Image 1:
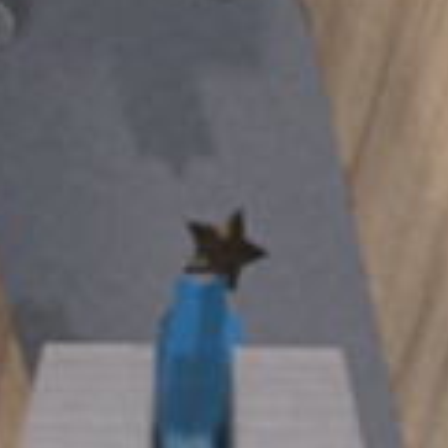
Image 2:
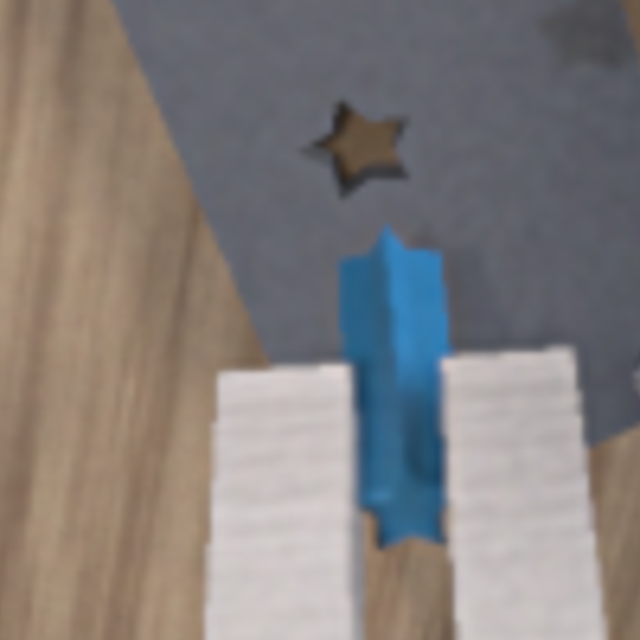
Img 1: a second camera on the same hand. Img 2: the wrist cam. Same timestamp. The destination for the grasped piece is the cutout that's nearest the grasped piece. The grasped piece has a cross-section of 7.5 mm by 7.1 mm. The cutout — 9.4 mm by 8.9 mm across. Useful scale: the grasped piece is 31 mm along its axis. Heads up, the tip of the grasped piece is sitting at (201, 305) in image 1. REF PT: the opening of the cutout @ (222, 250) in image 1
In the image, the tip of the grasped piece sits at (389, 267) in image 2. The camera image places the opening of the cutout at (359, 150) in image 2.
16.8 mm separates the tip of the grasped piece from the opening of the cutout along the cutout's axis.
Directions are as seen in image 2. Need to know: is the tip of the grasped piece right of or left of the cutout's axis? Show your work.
Tip at (389, 267), cutout at (359, 150)
Gap along the axis ≈ 16.8 mm
Pushed straight in, it lands at (386, 151)
Its miss has a component of 27.2 px right
Scale that way ≈ 12.83 px/mm
Offset = 27.2 / 12.83 = 2.1 mm
Answer: right

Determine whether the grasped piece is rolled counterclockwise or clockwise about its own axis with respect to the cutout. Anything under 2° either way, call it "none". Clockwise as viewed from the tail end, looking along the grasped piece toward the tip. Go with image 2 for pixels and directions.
clockwise

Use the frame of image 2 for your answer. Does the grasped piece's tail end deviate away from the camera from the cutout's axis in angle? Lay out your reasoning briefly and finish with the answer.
If it were straight, the grasped piece would be seen about 33° from end-on
It's seen about 31° from end-on
Its tail end leans 33 - 31 = 2° toward the camera, so its tip points away from the camera
Answer: no

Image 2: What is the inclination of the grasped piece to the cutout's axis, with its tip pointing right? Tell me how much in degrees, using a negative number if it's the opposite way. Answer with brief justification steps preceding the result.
Tip at (389, 267)
30 mm back along its center line: (407, 504)
If it were straight, that would be at (397, 519)
The difference has a component of 11.0 px right
At about 15.46 px/mm, that's 11.0 / 15.46 = 0.7 mm
Its tail end leans asin(0.7 / 30) = 1° that way, so its tip points left
Answer: -1
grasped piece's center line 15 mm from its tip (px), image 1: (195, 373)
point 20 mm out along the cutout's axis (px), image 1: (224, 320)
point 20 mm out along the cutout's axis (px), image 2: (360, 291)
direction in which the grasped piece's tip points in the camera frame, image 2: [-0.07, -0.51, 0.86]
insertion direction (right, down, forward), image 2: [-0.05, -0.54, 0.84]
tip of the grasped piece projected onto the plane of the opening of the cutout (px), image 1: (201, 248)

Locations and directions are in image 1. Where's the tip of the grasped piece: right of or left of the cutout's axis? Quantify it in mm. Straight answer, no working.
2.1 mm left

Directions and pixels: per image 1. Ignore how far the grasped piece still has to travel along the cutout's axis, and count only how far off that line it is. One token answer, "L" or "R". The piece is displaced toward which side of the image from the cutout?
L

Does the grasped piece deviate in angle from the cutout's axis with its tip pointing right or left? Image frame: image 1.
right

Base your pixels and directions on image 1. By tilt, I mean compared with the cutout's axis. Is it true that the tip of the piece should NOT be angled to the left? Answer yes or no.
no
